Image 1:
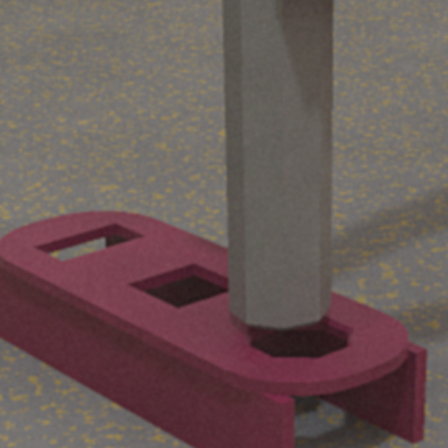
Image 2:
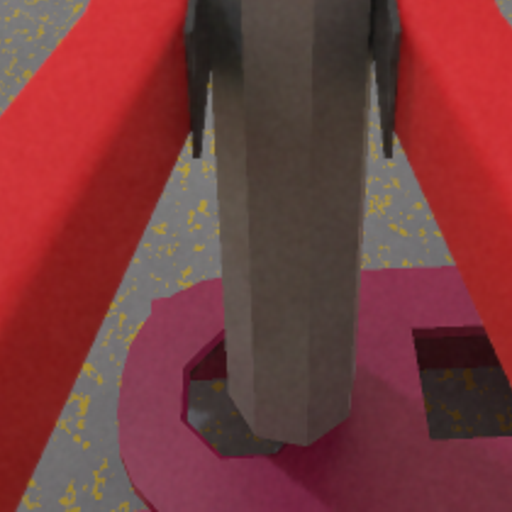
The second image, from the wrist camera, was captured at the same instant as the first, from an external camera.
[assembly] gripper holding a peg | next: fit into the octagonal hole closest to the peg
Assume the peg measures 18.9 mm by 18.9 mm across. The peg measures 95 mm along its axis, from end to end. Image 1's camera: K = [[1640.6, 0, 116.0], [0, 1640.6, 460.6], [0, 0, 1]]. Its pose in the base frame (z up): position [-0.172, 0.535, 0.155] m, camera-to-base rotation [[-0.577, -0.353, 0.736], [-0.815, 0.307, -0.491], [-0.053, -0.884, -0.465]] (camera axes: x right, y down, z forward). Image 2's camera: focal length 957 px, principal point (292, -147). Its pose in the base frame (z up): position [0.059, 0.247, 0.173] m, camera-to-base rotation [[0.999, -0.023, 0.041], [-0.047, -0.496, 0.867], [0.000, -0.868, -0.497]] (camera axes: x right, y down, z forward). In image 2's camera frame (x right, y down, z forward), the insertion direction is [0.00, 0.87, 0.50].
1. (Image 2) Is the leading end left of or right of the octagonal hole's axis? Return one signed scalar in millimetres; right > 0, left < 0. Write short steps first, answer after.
Leading end at (293, 385), octagonal hole at (248, 389)
Gap along the axis ≈ 2.4 mm
Pushed straight in, it lands at (292, 394)
Its miss has a component of 44.8 px right
Scale that way ≈ 6.27 px/mm
Offset = 44.8 / 6.27 = 7.1 mm
Answer: +7.1
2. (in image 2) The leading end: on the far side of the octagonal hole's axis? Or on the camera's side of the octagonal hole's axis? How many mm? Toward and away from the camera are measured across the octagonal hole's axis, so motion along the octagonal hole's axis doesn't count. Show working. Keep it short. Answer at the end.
Image 2: leading end at (293, 385), octagonal hole at (248, 389)
Image 1: leading end at (280, 313), octagonal hole at (299, 336)
Let g be the gap along the axis, d the offset away from image 2's camera, and s the offset to the right in image 2
s ≈ 7.1 mm
In image 2 it looks 0.1 mm out along the axis: 0.52 g + 0.86 d - 0.03 s = 0.1
In image 1 it looks 4.6 mm out along the axis: 0.92 g - 0.26 d + 0.3 s = 4.6
Solving: g = 2.4 mm, d = -1.1 mm
Answer: camera's side, 1.1 mm
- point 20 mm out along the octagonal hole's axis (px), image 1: (299, 241)
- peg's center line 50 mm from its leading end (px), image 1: (278, 67)
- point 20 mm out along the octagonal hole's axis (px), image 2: (245, 310)
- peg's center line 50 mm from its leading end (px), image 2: (293, 161)
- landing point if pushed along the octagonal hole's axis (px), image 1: (280, 324)
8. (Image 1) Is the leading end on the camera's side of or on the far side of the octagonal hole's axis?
far side
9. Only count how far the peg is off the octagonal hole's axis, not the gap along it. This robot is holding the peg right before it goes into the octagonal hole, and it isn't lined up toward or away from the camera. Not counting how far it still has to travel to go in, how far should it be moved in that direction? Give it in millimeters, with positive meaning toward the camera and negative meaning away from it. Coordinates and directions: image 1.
+6.1 mm
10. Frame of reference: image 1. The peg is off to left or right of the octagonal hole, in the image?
Left
